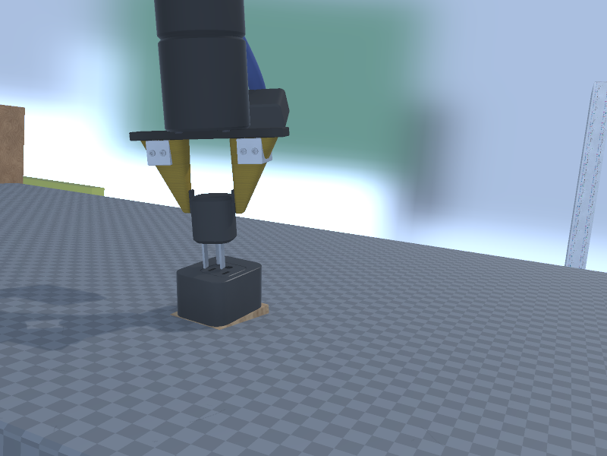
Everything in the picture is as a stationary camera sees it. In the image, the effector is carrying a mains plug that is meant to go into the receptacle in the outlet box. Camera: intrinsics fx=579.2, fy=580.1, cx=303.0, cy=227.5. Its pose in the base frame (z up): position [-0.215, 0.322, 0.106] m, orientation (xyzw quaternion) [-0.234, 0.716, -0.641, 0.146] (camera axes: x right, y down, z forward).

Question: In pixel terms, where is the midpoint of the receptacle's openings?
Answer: (223, 269)

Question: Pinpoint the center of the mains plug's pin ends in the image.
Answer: (217, 266)

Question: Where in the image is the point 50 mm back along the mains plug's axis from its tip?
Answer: (212, 197)

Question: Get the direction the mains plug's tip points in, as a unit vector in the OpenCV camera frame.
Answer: [0.04, 0.98, 0.20]

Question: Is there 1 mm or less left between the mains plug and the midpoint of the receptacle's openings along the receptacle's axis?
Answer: yes

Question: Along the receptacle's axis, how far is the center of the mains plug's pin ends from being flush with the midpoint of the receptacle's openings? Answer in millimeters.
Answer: 1 mm

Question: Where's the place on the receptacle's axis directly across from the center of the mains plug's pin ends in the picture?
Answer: (223, 268)

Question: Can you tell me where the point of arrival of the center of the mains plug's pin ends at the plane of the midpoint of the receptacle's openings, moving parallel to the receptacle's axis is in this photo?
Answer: (217, 267)

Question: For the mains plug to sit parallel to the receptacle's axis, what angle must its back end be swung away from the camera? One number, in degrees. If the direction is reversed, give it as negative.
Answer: -3

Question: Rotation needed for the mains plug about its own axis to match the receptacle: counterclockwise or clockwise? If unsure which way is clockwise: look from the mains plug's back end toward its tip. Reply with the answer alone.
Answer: clockwise

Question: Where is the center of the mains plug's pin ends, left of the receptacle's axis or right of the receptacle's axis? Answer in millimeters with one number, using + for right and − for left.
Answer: -5

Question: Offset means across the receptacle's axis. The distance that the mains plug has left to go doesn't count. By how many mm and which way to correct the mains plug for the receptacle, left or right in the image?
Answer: 5 mm right

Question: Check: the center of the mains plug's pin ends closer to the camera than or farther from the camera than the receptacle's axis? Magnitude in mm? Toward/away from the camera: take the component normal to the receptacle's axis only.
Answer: Hard to tell from this view: somewhere between 2 mm closer and 8 mm farther. I'd look again from closer, or from another side.

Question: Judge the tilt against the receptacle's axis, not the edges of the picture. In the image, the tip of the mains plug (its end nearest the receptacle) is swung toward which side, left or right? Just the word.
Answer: right

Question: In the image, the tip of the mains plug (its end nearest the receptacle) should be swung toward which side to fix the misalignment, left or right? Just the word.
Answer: left

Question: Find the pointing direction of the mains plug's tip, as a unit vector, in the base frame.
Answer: [-0.07, -0.12, -0.99]

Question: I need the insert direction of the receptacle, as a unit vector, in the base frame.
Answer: [0.00, -0.12, -0.99]

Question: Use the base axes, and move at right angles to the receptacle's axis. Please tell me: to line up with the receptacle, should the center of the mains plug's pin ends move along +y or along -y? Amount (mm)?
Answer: +y, 1 mm
